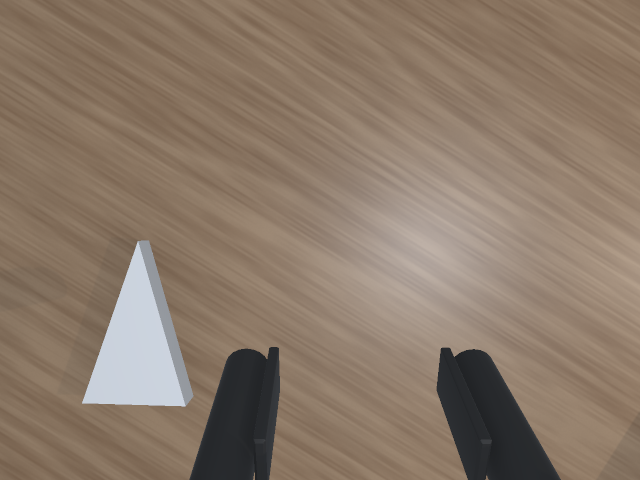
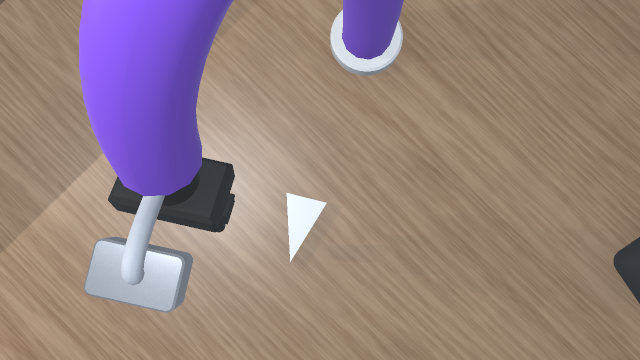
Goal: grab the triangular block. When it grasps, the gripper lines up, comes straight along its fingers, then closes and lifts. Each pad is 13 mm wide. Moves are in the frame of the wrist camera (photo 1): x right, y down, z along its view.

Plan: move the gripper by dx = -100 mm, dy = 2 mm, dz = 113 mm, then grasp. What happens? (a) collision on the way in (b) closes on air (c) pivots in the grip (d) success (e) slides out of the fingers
d
